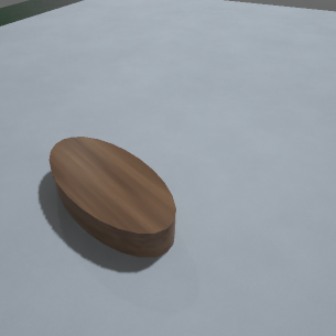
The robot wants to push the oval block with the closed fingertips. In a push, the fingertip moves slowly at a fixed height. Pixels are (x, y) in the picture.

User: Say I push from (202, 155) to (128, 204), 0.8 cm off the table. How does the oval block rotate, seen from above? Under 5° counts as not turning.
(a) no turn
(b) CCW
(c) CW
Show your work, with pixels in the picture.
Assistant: In the picture, it goes mostly left.
The center of mass is at (108, 188).
The push's line passes below the center of mass.
Pushing left, below the center of mass, turns it clockwise.
Answer: c
